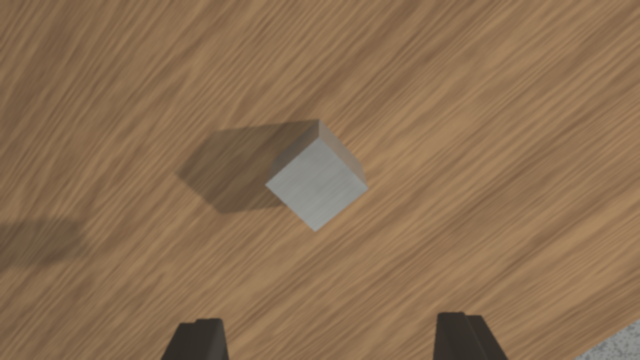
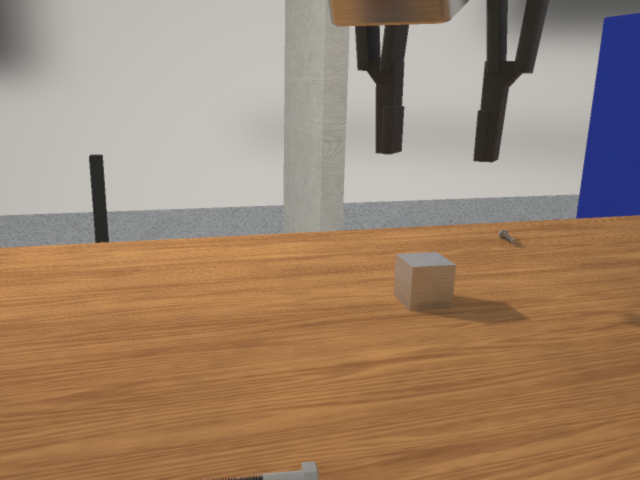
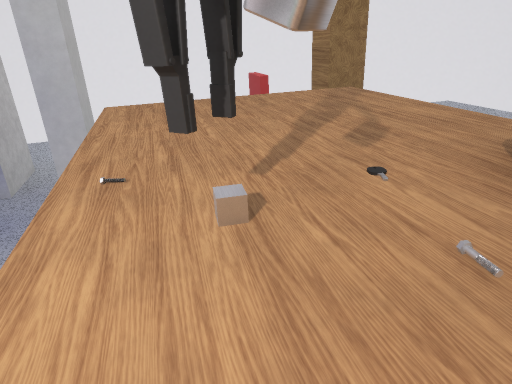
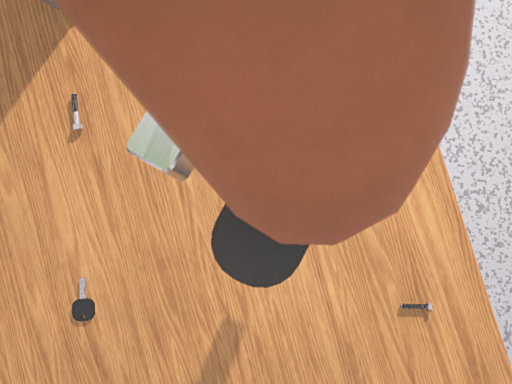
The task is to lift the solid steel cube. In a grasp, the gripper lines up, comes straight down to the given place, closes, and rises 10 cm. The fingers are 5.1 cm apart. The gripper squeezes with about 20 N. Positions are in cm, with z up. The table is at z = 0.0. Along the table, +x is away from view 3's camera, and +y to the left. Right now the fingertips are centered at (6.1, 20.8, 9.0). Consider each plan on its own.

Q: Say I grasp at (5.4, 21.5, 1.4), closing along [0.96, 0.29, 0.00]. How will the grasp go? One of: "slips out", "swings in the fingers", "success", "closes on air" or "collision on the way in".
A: slips out

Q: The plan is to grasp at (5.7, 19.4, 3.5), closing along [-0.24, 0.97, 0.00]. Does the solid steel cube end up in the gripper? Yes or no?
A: No

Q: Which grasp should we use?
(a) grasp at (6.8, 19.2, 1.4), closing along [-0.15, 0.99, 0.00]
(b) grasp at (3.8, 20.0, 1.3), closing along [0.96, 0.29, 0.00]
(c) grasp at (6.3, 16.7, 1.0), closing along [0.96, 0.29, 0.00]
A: (a)
